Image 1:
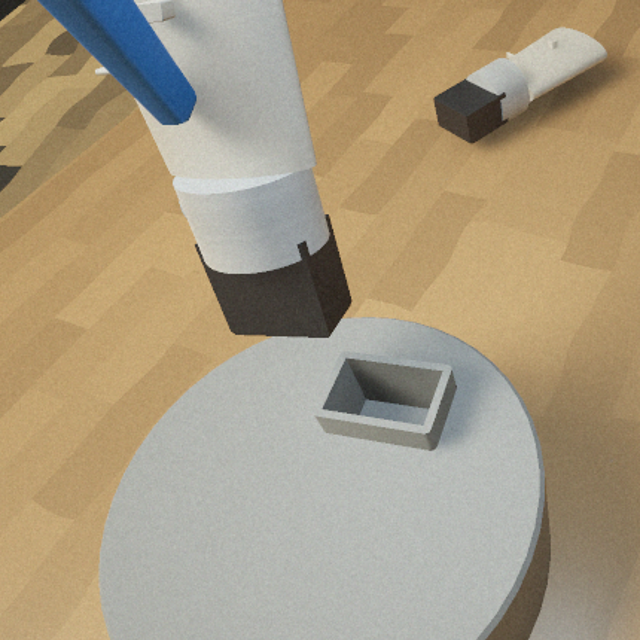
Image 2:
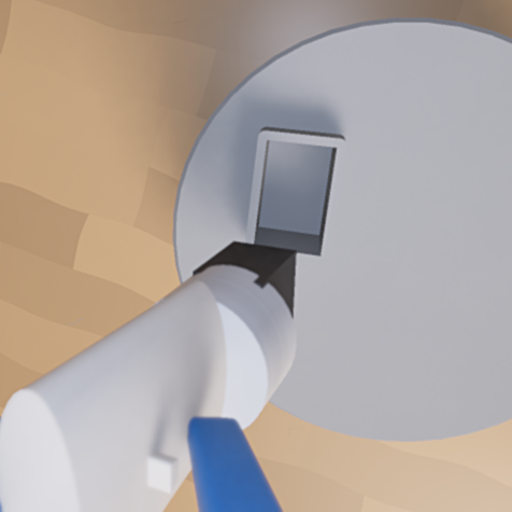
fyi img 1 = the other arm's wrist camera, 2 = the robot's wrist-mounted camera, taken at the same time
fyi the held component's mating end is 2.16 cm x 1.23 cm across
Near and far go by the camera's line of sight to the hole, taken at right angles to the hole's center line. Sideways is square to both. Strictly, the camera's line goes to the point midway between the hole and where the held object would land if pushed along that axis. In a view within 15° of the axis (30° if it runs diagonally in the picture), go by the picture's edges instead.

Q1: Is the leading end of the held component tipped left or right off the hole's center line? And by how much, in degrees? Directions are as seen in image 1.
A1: left, 8 degrees

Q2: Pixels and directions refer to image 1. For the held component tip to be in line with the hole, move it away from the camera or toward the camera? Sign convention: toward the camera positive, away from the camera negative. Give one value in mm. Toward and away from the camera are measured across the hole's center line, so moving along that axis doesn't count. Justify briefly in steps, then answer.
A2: Image 1: leading end at (293, 320), hole at (382, 390)
Image 2: leading end at (264, 296), hole at (293, 198)
Let g be the gap along the axis, d the offset away from image 1's camera, and s the offset to the right in image 1
s ≈ -10.0 mm
In image 1 it looks 20.4 mm out along the axis: 0.62 g + 0.78 d + 0.05 s = 20.4
In image 2 it looks -4.0 mm across the axis (right is positive): -0.77 d - 0.63 s = -4.0
Solving: g = 16.9 mm, d = 13.4 mm
So: 13.4

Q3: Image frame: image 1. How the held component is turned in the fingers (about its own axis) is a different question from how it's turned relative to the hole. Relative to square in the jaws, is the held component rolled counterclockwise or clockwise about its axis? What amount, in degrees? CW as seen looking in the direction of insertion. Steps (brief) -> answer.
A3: Across its leading end, its midline runs from (249, 318) to (339, 321)
Square in the fingers, that would run from (250, 318) to (339, 321)
So it's rolled about 1° counterclockwise
So: counterclockwise, 1 degree

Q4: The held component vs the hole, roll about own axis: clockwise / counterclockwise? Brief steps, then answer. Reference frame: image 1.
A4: Across its leading end, its midline runs from (249, 318) to (339, 321)
Matched to the hole, that would run from (251, 316) to (338, 323)
So it's rolled about 5° counterclockwise
So: counterclockwise

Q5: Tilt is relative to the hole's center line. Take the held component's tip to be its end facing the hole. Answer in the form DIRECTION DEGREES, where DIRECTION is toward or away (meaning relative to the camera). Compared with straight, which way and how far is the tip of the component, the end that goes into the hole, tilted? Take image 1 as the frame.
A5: toward 13
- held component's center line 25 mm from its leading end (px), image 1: (254, 204)
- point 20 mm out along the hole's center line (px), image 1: (356, 330)
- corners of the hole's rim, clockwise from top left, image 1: (345, 357), (442, 371), (423, 425), (321, 409)
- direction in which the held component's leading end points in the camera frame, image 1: [0.11, 0.78, 0.61]
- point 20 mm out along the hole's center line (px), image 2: (292, 222)
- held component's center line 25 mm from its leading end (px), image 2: (213, 349)
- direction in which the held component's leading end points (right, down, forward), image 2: [0.51, -0.22, 0.83]
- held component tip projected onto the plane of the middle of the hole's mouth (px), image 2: (268, 269)
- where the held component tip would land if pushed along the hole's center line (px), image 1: (320, 368)

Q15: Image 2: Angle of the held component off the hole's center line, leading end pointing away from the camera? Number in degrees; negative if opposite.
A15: -3

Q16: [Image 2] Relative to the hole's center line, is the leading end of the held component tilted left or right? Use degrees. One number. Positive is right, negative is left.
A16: 15

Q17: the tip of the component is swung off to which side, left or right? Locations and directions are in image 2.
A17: right
